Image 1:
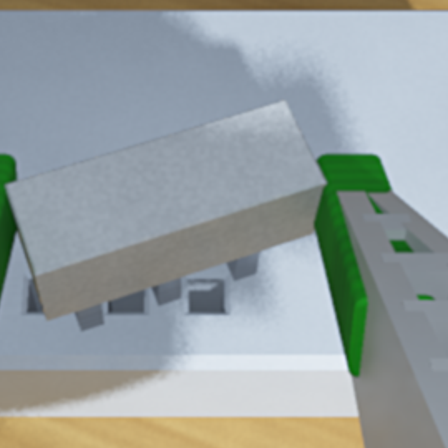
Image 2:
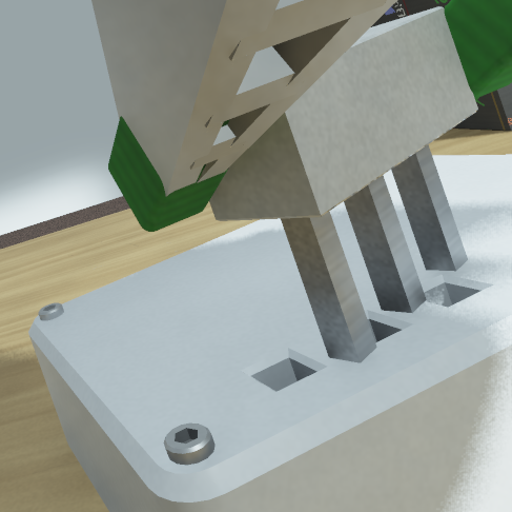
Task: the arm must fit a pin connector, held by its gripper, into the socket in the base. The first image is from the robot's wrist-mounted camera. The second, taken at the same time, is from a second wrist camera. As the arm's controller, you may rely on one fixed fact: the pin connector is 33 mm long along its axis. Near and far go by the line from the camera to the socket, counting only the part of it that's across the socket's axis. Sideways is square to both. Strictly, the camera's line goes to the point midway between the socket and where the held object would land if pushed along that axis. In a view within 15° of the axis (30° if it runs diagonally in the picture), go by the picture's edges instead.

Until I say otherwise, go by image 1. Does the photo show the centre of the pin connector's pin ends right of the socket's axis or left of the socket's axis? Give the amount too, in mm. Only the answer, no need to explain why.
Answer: 5.9 mm right
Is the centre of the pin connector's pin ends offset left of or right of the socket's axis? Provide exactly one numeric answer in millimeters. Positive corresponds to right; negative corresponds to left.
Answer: 5.9
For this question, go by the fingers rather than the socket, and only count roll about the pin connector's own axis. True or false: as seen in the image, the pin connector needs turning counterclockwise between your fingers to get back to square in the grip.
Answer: False
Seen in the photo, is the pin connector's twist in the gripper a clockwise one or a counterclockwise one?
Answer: It's a counterclockwise twist.
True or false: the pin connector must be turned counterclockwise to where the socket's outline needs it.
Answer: False
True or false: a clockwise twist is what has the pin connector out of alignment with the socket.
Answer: False
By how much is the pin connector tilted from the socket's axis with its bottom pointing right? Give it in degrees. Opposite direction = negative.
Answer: 0
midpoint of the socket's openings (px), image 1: (126, 293)
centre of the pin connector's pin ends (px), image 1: (165, 292)
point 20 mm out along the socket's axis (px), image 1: (121, 232)
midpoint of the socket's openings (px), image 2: (366, 328)
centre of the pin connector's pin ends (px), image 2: (403, 305)
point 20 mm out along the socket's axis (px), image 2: (311, 170)
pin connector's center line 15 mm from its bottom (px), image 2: (363, 189)
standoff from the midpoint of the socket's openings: 0.5 mm
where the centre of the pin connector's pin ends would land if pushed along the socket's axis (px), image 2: (404, 308)
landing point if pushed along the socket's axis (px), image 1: (165, 293)
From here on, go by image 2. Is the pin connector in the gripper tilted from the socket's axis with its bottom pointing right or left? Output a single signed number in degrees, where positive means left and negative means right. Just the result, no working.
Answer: 0
